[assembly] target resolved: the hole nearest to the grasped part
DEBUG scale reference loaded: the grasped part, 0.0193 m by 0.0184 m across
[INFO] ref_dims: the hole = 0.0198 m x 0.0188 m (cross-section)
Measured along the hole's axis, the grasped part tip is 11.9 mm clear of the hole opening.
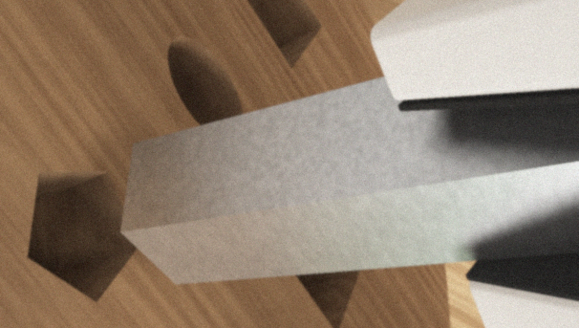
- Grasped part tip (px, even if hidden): [164, 208]
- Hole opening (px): [84, 228]
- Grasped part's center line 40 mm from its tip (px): [480, 152]
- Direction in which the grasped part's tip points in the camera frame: [-0.77, 0.20, 0.61]
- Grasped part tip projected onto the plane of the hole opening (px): [110, 227]
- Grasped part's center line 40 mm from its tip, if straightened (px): [454, 106]
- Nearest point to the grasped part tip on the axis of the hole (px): [138, 208]
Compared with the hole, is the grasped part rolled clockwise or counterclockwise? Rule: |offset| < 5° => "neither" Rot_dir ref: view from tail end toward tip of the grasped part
neither
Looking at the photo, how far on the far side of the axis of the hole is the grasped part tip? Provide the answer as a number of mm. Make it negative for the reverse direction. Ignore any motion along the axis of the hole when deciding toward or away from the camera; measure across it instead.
4.6
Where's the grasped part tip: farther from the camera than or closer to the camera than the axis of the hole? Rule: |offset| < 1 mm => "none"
Farther
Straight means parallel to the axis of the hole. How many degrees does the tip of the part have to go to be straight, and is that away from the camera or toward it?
5°, away from the camera
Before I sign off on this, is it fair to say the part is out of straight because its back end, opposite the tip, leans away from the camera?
Yes
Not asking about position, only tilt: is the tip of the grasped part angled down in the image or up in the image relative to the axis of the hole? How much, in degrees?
Up, 7°
